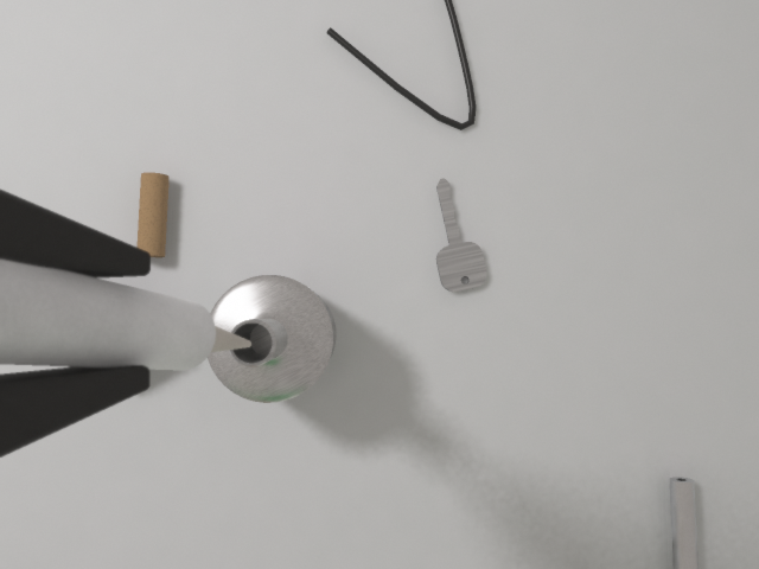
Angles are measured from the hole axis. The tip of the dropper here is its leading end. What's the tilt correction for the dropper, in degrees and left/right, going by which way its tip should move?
15° left
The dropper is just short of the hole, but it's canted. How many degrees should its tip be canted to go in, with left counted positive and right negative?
+15°
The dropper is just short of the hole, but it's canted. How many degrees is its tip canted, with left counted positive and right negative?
-15°
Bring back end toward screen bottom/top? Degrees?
Toward screen bottom, 5°
